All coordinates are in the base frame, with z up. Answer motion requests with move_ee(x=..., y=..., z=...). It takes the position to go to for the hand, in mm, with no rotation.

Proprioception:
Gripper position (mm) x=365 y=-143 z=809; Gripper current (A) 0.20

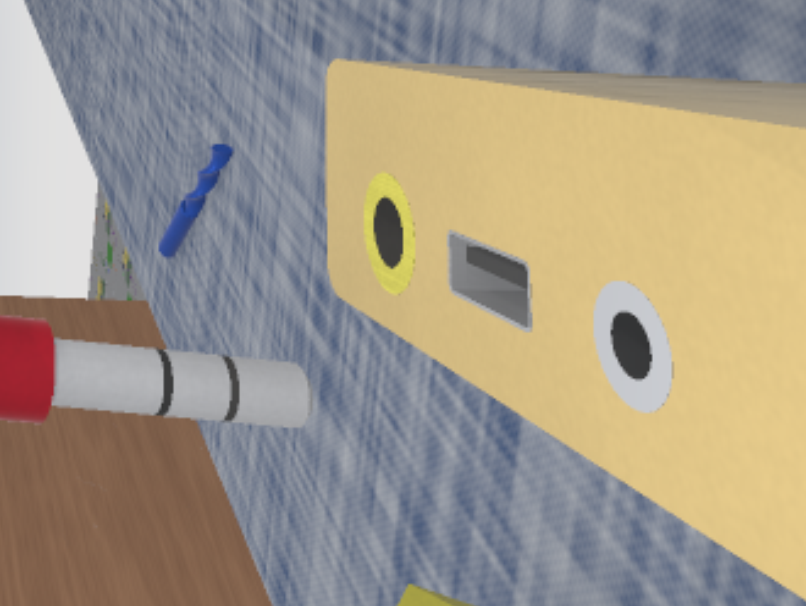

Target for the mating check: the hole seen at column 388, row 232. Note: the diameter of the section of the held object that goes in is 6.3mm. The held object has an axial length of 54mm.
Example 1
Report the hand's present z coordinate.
809
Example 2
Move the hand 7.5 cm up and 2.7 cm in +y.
move_ee(x=365, y=-116, z=884)
